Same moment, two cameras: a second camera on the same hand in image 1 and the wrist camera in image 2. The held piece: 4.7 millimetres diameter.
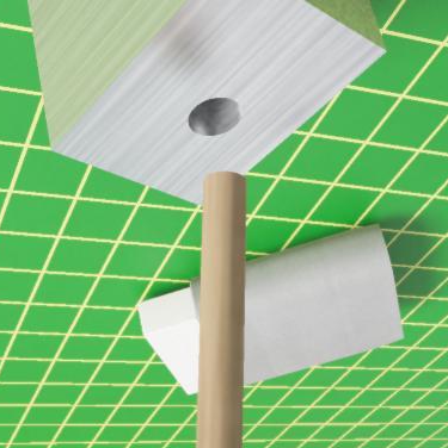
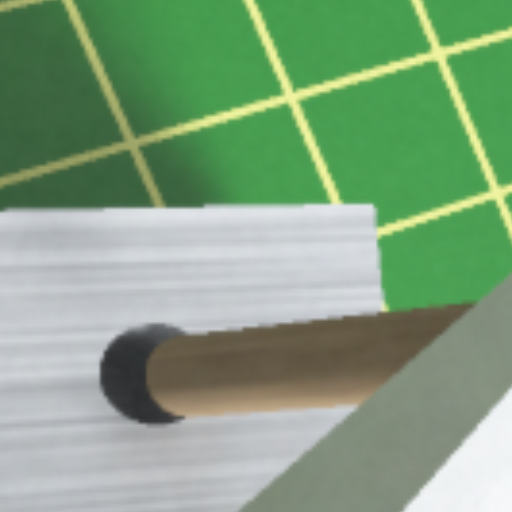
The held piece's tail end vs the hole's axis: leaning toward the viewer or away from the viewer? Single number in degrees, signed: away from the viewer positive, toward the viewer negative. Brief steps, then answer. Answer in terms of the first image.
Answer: If it were straight, the held piece would be seen about 54° from end-on
It's seen about 63° from end-on
Its tail end leans 63 - 54 = 9° away from the viewer, so its tip points toward the viewer
Final answer: 9
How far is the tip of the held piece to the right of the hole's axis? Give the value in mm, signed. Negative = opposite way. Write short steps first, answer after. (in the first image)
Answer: Tip at [225, 181], hole at [214, 117]
Gap along the axis ≈ 9.1 mm
Pushed straight in, it lands at [209, 115]
Its miss has a component of 5.1 px to the left
Scale that way ≈ 8.96 px/mm
Offset = 5.1 / 8.96 = 0.6 mm
Final answer: -0.6
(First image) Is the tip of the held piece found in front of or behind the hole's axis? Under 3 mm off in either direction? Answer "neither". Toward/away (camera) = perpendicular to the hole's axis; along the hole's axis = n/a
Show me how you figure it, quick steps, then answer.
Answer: Tip at [225, 181], hole at [214, 117]
Gap along the axis ≈ 9.1 mm
Pushed straight in, it lands at [209, 115]
Its miss has a component of 2.7 px toward the viewer
Scale that way ≈ 5.99 px/mm
Offset = 2.7 / 5.99 = 0.5 mm
Final answer: neither
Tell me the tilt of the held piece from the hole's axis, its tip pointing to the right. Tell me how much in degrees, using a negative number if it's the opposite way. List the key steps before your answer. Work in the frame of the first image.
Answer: Tip at [225, 181]
20 mm back along its center line: [221, 358]
If it were straight, that would be at [263, 341]
The difference has a component of 46.1 px to the left
At about 9.82 px/mm, that's 46.1 / 9.82 = 4.7 mm
Its tail end leans asin(4.7 / 20) = 14° that way, so its tip points to the right
Final answer: 14
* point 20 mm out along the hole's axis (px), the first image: [251, 266]
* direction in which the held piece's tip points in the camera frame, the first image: [0.02, -0.98, 0.22]
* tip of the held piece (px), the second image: [188, 375]
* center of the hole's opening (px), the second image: [156, 374]
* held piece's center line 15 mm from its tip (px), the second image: [323, 363]
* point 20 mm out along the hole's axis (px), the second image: [220, 349]
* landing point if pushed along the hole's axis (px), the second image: [160, 385]
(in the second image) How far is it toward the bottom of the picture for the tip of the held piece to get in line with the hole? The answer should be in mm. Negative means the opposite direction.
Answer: -0.7
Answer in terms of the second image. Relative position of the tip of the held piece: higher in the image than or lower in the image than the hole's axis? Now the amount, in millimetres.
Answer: 0.7 mm lower
